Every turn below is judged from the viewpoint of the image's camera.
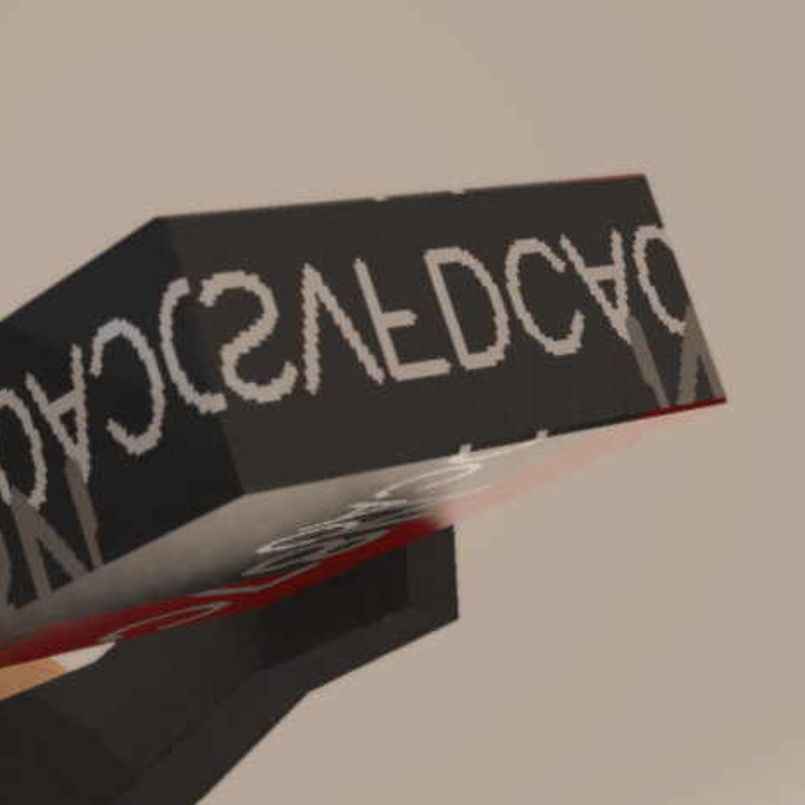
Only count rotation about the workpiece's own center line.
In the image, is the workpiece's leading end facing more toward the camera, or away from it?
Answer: Toward
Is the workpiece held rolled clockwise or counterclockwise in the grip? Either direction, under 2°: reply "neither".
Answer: Counterclockwise
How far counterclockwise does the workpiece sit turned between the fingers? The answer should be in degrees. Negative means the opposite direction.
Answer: 22
